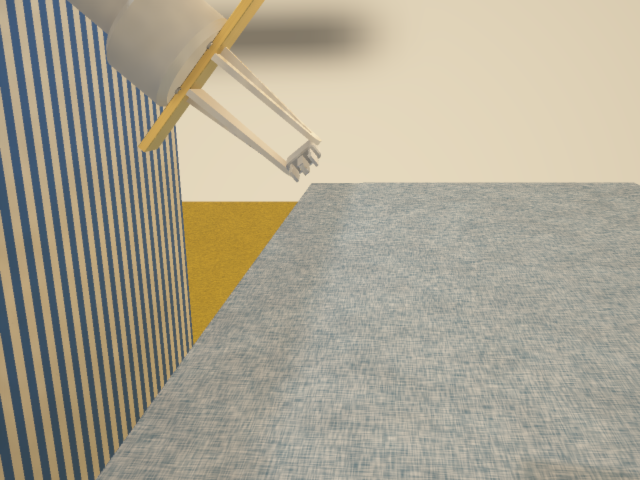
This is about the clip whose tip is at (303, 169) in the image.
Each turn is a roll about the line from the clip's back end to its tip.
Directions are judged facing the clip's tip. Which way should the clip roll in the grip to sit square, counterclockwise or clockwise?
counterclockwise
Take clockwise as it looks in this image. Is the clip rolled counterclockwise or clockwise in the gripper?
clockwise
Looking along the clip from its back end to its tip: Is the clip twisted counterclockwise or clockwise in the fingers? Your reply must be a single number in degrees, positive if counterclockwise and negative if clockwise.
12
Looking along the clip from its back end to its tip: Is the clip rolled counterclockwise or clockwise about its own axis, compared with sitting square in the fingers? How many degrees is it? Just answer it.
12° counterclockwise
